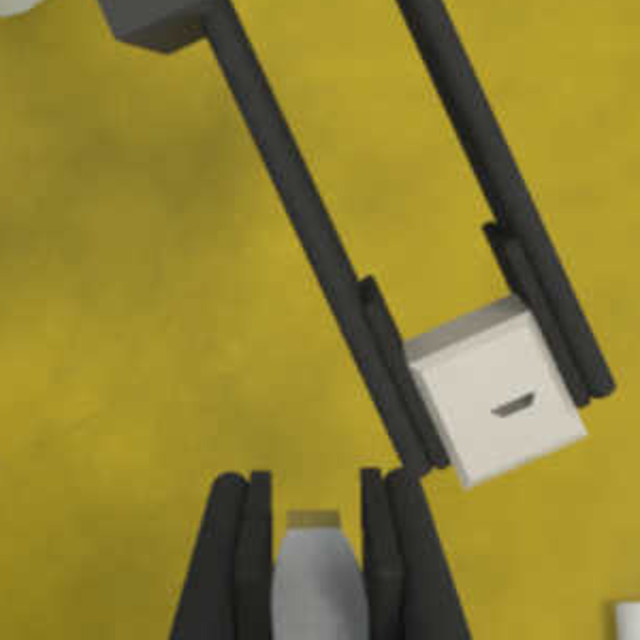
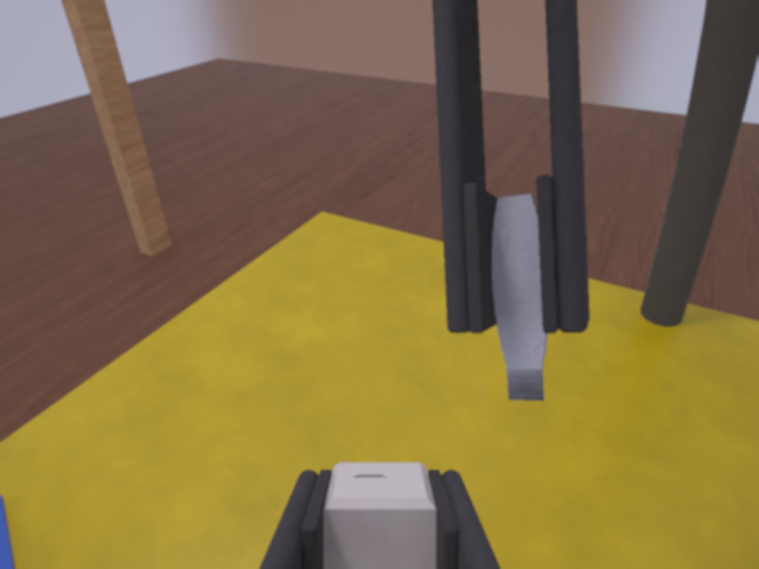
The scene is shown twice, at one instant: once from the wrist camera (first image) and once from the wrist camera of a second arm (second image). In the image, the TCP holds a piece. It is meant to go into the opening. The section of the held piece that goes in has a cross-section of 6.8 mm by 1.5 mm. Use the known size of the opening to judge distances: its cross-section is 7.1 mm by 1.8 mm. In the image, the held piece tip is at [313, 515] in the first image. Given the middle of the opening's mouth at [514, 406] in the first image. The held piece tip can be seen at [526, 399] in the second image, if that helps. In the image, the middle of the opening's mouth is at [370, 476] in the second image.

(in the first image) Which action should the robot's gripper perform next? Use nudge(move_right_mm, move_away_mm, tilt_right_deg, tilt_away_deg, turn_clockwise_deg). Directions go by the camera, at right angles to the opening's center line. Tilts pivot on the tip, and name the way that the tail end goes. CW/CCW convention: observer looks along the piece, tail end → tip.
nudge(30.2, -3.7, -3, -2, -25)
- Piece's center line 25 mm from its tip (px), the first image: [319, 620]
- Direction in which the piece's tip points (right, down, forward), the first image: [-0.03, -0.03, 1.00]
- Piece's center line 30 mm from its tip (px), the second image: [517, 245]
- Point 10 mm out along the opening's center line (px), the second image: [370, 426]
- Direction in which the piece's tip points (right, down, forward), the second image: [0.05, 1.00, -0.02]
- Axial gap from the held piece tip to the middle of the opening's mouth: 16.1 mm
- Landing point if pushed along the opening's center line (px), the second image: [526, 482]
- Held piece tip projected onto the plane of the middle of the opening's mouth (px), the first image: [317, 469]
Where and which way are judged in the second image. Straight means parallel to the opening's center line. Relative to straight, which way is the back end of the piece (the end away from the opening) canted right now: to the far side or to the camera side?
Far side
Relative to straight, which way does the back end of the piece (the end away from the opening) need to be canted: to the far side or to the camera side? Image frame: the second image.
Camera side
